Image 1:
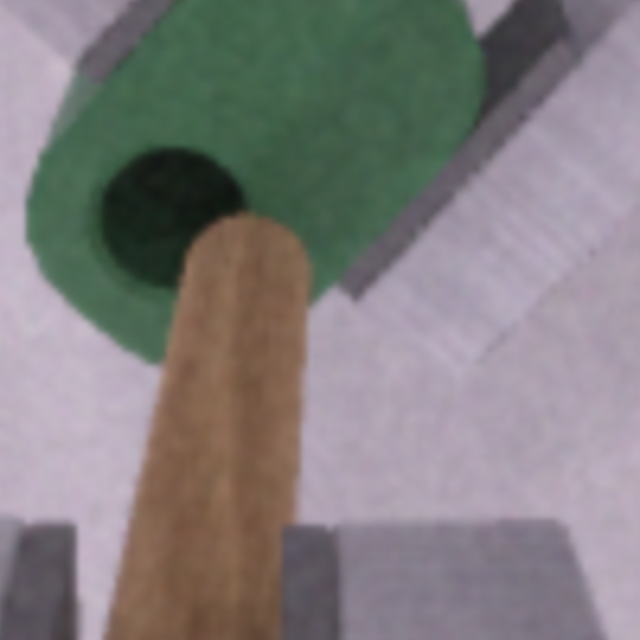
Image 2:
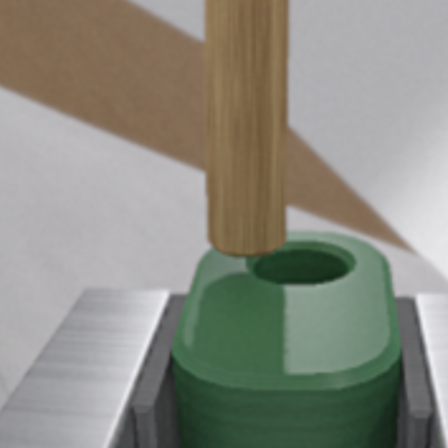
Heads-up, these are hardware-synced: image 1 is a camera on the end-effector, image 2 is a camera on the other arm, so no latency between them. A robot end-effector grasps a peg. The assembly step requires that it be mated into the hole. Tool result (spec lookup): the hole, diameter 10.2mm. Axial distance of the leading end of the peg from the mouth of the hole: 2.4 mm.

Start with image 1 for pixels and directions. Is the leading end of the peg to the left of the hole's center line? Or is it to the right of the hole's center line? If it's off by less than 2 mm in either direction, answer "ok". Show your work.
Tip at [248, 270], hole at [173, 222]
Gap along the axis ≈ 2.4 mm
Pushed straight in, it lands at [249, 259]
Its miss has a component of 80.3 px to the right
Scale that way ≈ 14.89 px/mm
Offset = 80.3 / 14.89 = 5.4 mm
So: right
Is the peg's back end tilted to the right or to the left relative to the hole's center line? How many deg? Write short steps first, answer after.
Tip at [248, 270]
50 mm back along its center line: [202, 599]
If it were straight, that would be at [222, 607]
The difference has a component of 20.2 px to the left
At about 21.54 px/mm, that's 20.2 / 21.54 = 0.9 mm
Its back end leans asin(0.9 / 50) = 1° that way, so its tip points to the right
So: left, 1°
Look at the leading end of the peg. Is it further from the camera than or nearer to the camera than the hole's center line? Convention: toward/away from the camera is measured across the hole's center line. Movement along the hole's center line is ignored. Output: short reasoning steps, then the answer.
Image 1: tip at [248, 270], hole at [173, 222]
Image 2: tip at [246, 245], hole at [300, 261]
Let g be the gap along the axis, d the offset away from image 1's camera, and s the offset to the right in image 1
s ≈ 5.4 mm
In image 1 it looks 2.2 mm out along the axis: 0.3 g + 0.95 d - 0.05 s = 2.2
In image 2 it looks 1.6 mm out along the axis: 0.91 g + 0.36 d - 0.22 s = 1.6
Solving: g = 2.3 mm, d = 1.9 mm
So: further
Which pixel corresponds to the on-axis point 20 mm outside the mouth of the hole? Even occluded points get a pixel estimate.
[154, 323]
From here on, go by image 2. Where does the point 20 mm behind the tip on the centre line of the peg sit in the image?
[246, 57]
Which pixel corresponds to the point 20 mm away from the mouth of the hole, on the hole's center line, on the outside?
[300, 78]
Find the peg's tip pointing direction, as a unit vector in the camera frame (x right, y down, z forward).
[-0.02, 0.98, 0.19]
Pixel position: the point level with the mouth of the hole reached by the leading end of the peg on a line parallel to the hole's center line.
[247, 266]
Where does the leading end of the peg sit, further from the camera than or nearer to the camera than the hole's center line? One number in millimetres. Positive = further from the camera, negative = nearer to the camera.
-1.1
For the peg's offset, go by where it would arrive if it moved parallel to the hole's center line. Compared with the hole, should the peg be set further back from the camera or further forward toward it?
Further back
